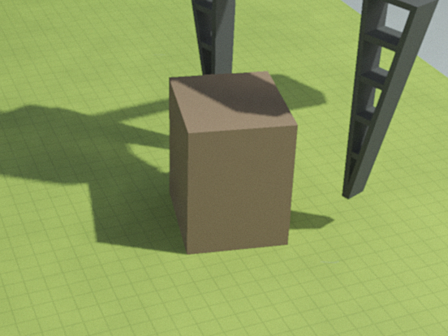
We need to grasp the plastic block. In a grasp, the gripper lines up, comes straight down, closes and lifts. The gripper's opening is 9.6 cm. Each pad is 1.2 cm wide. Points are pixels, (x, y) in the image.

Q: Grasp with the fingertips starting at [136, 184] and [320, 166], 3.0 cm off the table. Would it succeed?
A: Yes.
